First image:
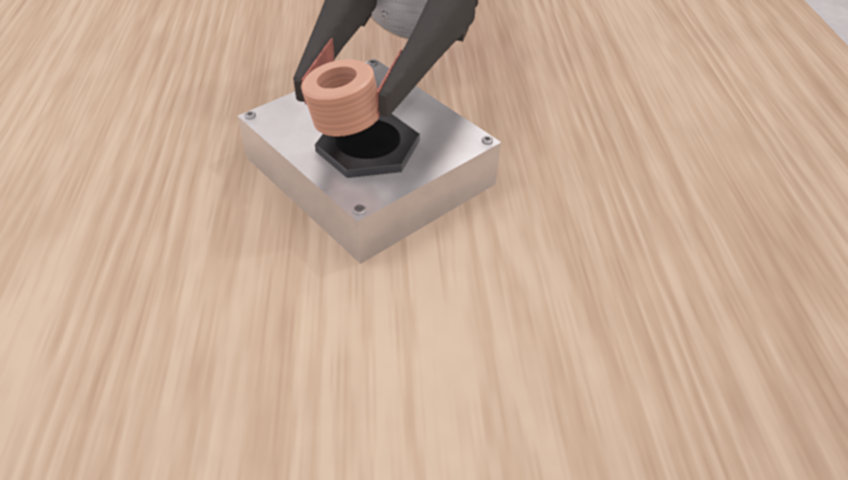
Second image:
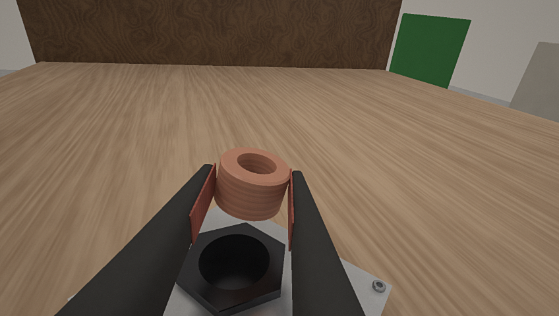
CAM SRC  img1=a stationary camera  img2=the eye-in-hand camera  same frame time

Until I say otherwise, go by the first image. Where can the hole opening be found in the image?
(367, 138)
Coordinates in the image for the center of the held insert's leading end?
(347, 115)
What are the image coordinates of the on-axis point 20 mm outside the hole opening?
(366, 108)
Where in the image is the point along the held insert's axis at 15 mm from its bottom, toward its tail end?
(340, 89)
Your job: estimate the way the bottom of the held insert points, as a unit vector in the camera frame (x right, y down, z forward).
[0.17, 0.72, 0.68]
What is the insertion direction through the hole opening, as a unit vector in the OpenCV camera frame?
[-0.02, 0.70, 0.71]
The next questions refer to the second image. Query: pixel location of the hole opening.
(234, 258)
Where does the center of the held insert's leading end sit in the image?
(247, 198)
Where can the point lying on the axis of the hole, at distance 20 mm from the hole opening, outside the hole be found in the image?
(234, 229)
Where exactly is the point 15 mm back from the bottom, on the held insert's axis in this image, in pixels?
(254, 174)
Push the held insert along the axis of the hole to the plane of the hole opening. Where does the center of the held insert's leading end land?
(246, 235)
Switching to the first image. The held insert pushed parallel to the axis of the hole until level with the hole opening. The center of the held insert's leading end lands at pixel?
(350, 155)
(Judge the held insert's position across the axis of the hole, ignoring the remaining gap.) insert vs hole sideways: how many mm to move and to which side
10.0 mm, right
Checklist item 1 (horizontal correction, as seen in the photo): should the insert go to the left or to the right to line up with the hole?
Right
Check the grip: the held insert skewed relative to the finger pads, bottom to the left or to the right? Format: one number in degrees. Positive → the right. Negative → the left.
11
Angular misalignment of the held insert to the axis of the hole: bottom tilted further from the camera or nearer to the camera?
Nearer
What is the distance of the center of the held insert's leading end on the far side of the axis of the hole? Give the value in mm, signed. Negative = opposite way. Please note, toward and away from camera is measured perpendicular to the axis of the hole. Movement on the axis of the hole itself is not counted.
-14.6
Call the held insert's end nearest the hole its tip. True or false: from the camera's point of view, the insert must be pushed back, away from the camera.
True
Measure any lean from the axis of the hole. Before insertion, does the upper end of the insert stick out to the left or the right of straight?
left
